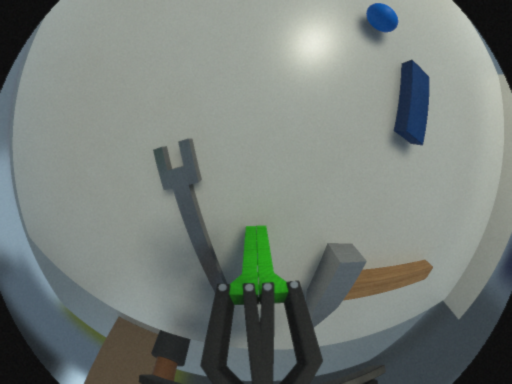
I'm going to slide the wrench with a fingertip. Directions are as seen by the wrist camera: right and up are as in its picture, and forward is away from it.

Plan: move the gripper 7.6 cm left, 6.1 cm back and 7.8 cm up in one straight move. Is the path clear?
Yes
